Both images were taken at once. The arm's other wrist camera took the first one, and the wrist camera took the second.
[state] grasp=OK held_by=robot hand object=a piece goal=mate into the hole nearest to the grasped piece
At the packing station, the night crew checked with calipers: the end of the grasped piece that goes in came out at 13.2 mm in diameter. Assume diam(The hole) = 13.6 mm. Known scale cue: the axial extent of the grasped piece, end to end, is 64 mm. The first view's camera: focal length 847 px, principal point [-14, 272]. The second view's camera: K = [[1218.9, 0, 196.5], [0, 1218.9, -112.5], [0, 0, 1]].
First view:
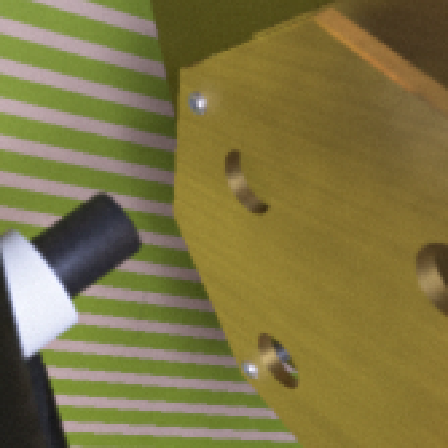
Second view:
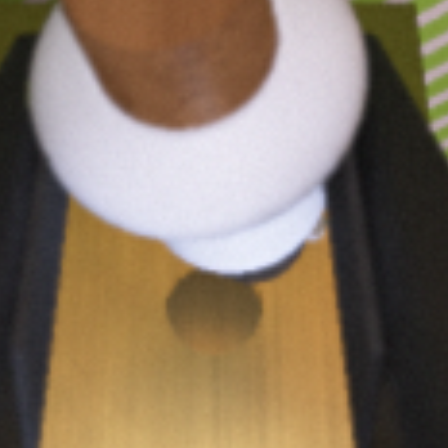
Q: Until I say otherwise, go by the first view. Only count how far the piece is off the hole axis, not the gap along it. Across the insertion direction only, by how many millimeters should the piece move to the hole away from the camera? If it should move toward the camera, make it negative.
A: +1.8 mm
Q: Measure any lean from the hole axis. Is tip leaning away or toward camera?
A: toward
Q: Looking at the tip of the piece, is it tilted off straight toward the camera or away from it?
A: Toward
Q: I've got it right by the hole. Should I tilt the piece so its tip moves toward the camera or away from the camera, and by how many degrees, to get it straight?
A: Tip away from the camera, 4°
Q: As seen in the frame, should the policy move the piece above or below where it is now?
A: Below
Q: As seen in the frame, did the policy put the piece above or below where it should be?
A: Above
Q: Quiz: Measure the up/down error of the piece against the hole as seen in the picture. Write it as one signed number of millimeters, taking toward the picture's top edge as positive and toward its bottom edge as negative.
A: +4.3 mm
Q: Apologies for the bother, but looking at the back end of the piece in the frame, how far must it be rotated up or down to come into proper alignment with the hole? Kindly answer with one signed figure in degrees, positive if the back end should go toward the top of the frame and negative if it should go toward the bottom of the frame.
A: +8°
